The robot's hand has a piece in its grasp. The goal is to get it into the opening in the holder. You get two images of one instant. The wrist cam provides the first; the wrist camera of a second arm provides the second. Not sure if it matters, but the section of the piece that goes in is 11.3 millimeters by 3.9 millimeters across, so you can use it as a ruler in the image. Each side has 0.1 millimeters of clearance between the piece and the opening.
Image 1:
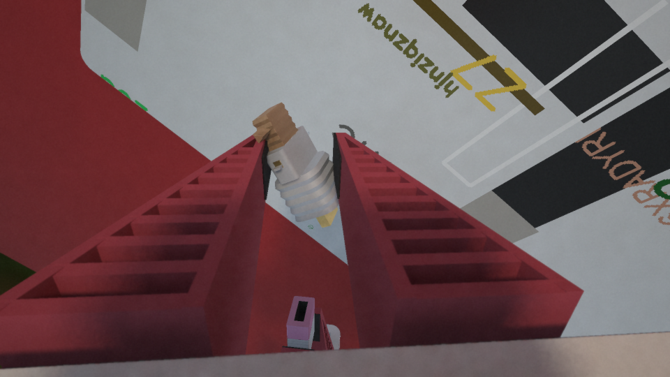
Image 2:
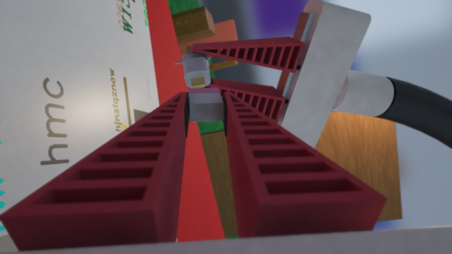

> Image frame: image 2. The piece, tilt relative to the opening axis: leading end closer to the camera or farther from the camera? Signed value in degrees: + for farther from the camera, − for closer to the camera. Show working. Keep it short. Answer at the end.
Leading end at [198, 86]
30 mm back along its center line: [195, 61]
If it were straight, that would be at [196, 76]
The difference has a component of 16.0 px closer to the camera
At about 1.09 px/mm, that's 16.0 / 1.09 = 14.7 mm
Its rear end leans asin(14.7 / 30) = 29° that way, so its leading end points farther from the camera
So: 29
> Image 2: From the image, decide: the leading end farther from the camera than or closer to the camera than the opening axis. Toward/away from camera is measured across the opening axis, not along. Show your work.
Image 2: leading end at [198, 86], opening at [203, 96]
Image 1: leading end at [330, 218], opening at [301, 310]
Let g be the gap along the axis, d the offset away from image 2's camera, and s the offset to the right in image 2
s ≈ -1.9 mm
In image 2 it looks 8.5 mm out along the axis: 0.37 g - 0.93 d - 0.02 s = 8.5
In image 1 it looks 34.2 mm out along the axis: 0.67 g - 0.26 d - 0.7 s = 34.2
Solving: g = 53.8 mm, d = 12.3 mm
So: farther
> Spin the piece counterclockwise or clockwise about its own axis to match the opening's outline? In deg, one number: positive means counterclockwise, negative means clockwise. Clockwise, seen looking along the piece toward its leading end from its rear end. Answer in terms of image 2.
10
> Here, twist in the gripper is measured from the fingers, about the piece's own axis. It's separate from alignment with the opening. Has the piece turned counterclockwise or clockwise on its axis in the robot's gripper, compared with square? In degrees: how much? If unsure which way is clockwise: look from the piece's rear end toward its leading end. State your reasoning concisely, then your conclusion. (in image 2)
Across its leading end, its midline runs from [192, 87] to [205, 85]
Square in the fingers, that would run from [192, 85] to [204, 87]
So it's rolled about 23° clockwise
So: clockwise, 23°
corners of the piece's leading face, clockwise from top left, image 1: [330, 212], [337, 209], [330, 225], [322, 227]
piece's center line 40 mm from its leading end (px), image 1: [279, 131]
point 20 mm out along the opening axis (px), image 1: [300, 279]
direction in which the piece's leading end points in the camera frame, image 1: [0.45, 0.81, 0.37]
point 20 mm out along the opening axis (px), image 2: [201, 85]
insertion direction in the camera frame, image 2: [0.17, 0.47, -0.87]
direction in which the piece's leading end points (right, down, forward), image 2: [0.16, 0.84, -0.52]
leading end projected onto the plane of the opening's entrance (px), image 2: [203, 114]
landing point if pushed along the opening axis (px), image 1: [326, 313]
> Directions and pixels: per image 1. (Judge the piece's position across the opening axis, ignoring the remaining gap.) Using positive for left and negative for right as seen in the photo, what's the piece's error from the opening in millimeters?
-12.2 mm
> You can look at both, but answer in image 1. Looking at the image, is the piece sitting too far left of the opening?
No
